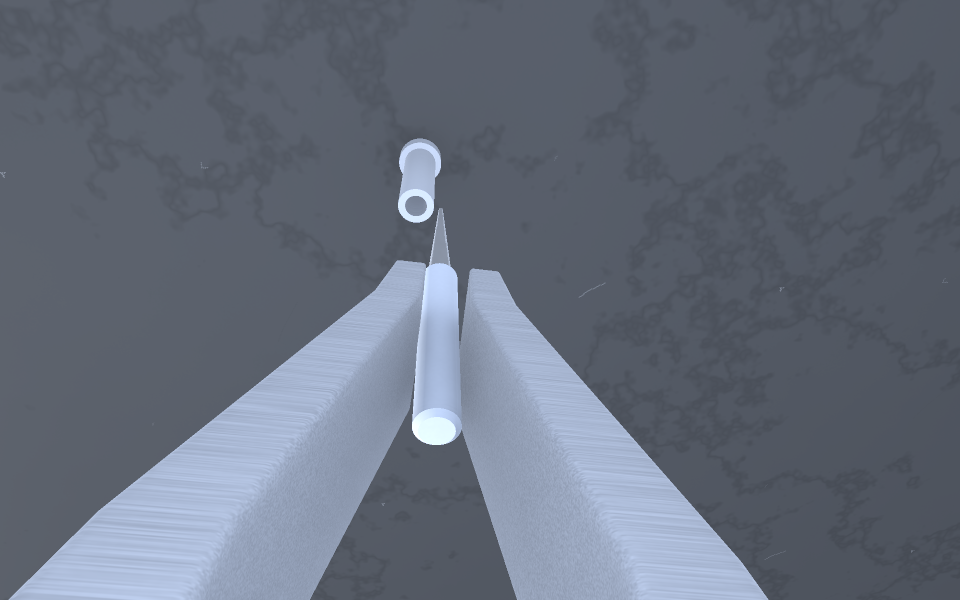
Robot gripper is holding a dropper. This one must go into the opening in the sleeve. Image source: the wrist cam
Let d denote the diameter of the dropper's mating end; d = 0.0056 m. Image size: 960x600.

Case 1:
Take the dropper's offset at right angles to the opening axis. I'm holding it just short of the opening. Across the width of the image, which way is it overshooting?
To the right.

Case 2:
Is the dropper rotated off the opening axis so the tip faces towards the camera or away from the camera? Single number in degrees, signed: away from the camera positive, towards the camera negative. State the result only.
-1

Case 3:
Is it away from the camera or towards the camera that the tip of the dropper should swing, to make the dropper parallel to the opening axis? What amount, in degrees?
away, 1°

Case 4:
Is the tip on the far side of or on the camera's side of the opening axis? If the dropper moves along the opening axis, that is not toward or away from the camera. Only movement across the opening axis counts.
camera's side

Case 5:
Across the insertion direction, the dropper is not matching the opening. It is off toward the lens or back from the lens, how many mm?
Toward the lens, 3 mm.
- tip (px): (440, 209)
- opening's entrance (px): (416, 206)
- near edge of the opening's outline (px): (416, 195)
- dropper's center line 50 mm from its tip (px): (439, 305)
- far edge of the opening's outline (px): (415, 216)
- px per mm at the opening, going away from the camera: 3.2
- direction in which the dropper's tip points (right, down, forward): [-0.05, -0.53, 0.85]
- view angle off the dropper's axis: 24°
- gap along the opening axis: 9 mm
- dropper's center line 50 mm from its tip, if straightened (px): (439, 301)
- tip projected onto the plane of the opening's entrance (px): (440, 198)
